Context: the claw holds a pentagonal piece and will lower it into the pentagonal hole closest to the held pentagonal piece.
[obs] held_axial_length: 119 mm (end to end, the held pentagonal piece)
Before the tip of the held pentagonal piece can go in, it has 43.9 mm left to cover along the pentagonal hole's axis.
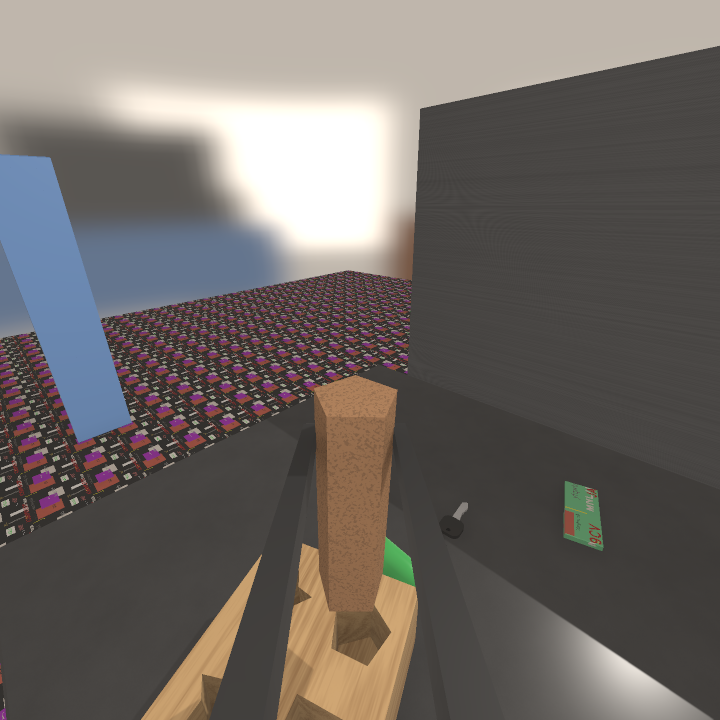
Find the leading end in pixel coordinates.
(351, 581)
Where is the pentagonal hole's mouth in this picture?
(359, 629)
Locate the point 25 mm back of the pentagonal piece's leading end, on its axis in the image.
(351, 550)
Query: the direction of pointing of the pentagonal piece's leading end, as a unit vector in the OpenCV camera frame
[-0.02, 0.91, 0.41]
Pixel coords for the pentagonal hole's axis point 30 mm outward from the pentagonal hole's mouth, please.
(358, 596)
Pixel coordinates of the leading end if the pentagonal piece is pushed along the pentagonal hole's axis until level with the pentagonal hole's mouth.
(352, 630)
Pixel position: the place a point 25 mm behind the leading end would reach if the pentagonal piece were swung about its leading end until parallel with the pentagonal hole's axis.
(350, 550)
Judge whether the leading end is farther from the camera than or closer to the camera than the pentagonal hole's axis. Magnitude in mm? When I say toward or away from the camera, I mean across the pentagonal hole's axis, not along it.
1 mm closer
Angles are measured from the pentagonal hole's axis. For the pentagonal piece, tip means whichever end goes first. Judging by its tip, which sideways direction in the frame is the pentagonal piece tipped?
Left
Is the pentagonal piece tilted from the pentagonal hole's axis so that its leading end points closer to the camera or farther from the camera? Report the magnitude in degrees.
1 degree farther
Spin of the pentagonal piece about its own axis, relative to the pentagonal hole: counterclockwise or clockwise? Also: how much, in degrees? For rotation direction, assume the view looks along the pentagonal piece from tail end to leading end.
23 degrees counterclockwise
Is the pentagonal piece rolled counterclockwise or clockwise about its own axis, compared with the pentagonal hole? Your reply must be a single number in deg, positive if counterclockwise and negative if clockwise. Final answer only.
23
